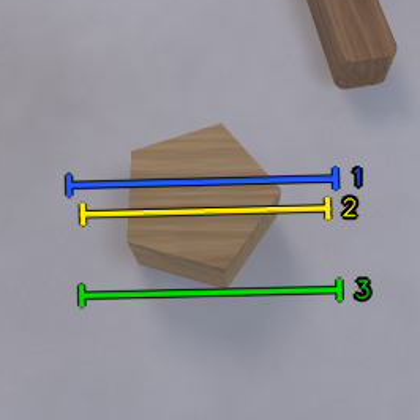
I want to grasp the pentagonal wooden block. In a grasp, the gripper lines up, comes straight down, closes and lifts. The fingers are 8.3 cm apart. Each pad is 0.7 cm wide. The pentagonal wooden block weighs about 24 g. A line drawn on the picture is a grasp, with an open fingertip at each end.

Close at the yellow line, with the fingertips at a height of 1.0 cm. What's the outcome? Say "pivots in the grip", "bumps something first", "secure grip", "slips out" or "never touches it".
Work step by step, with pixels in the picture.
Open fingertips: (82, 214) and (327, 208)
Way in: clear.
The fingers overlap it by 1.4 cm from their tips.
Width at the pads: 4.7 cm
Once gripped, the pads press on it head-on.
Weight: about 24 g
Center of mass: (199, 206), 0.4 cm horizontally from the middle of where it's gripped
The pads can hold that.
Answer: secure grip
